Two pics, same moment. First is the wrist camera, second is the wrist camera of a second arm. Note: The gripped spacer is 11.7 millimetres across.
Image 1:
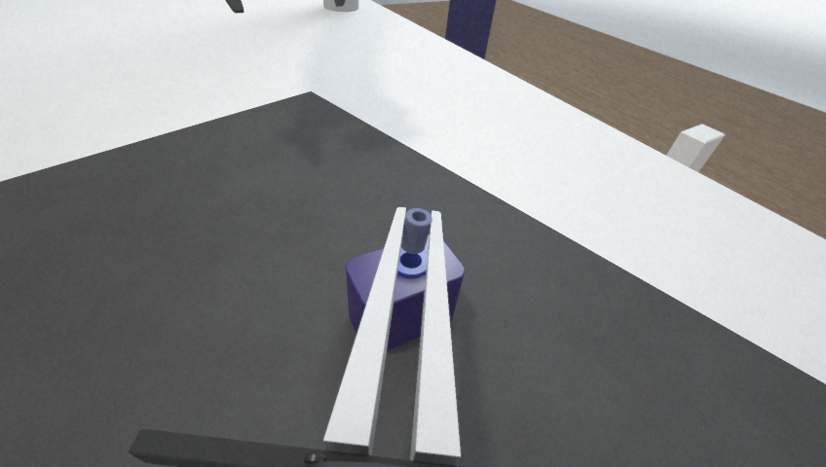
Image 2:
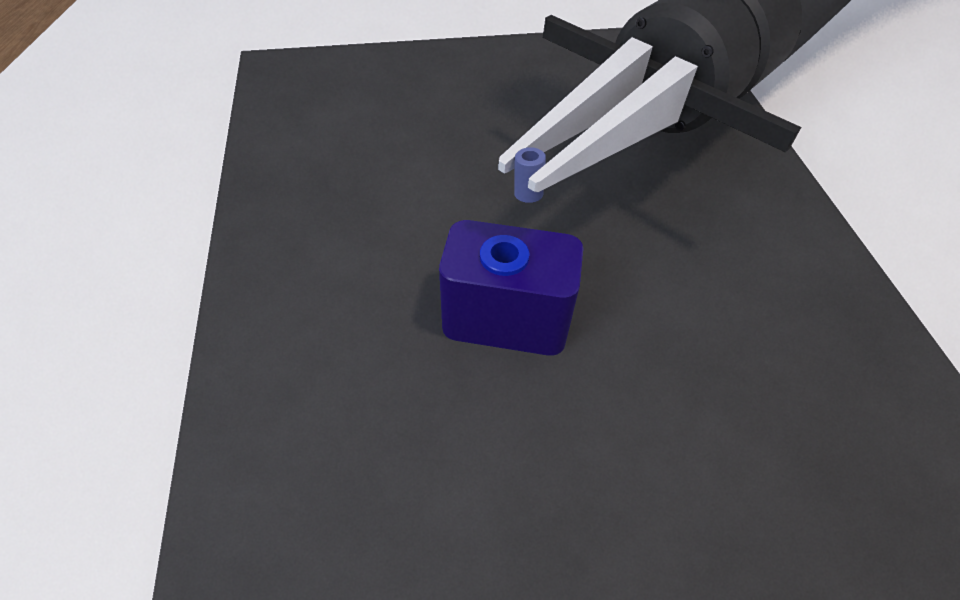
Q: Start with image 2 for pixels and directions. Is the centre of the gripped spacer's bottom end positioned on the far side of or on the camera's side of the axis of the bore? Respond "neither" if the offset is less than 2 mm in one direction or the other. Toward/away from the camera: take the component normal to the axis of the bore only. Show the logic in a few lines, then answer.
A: Image 2: tip at [528, 193], bore at [504, 252]
Image 1: tip at [412, 244], bore at [410, 259]
Let g be the gap along the axis, d the offset away from image 2's camera, and s the offset to the right in image 2
s ≈ 7.6 mm
In image 2 it looks 24.4 mm out along the axis: 0.67 g + 0.74 d - 0.02 s = 24.4
In image 1 it looks 7.2 mm out along the axis: 0.68 g - 0.6 d - 0.43 s = 7.2
Solving: g = 24.8 mm, d = 10.7 mm
=> far side
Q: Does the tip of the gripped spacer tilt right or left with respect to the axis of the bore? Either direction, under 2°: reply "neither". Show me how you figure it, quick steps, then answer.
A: Tip at [528, 193]
10 mm back along its center line: [529, 172]
If it were straight, that would be at [531, 173]
The difference has a component of 1.6 px left
At about 2.57 px/mm, that's 1.6 / 2.57 = 0.6 mm
Its top leans asin(0.6 / 10) = 3° that way, so its tip points right
=> right
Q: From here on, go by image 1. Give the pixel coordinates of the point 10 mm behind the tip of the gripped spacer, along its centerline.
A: [416, 229]
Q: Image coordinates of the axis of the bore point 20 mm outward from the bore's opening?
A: [413, 233]
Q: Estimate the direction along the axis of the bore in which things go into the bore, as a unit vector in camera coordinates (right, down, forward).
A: [-0.08, 0.72, 0.69]
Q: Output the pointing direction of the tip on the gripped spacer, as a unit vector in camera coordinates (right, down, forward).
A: [-0.16, 0.71, 0.69]
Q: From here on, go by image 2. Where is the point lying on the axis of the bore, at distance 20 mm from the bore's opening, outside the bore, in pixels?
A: [507, 218]
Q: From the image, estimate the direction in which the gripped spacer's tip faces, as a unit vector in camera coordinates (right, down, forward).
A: [0.03, 0.65, 0.76]
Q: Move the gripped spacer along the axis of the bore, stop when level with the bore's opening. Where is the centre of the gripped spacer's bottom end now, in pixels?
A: [524, 235]
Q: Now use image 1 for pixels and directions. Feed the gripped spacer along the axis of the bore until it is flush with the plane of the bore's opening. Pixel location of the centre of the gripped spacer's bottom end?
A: [409, 278]
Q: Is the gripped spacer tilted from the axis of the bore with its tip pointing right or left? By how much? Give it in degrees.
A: 5° left
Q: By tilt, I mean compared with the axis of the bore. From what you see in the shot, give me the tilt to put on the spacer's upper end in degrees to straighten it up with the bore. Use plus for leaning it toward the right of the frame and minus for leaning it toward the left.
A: -5°
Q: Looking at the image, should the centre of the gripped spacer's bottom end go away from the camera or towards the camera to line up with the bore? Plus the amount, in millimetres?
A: 13.1 mm away
